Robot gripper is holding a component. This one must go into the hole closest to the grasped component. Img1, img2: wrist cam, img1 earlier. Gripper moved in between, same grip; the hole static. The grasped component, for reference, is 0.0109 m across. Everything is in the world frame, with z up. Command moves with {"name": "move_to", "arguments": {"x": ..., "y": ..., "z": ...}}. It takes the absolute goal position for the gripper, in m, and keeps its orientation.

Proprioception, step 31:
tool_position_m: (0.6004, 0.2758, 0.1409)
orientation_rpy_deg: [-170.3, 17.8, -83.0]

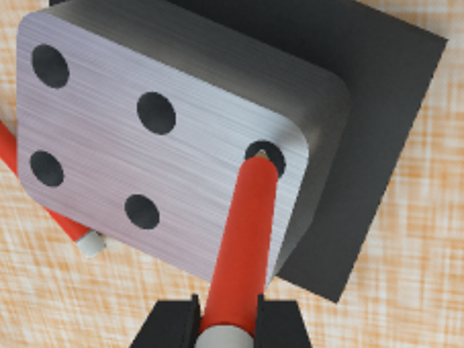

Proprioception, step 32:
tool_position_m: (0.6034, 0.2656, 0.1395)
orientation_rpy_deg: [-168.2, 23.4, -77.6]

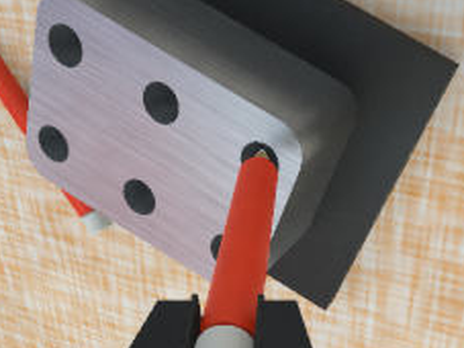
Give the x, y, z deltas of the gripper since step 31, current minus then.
(0.0030, -0.0102, -0.0014)

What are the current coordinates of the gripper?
(0.6034, 0.2656, 0.1395)
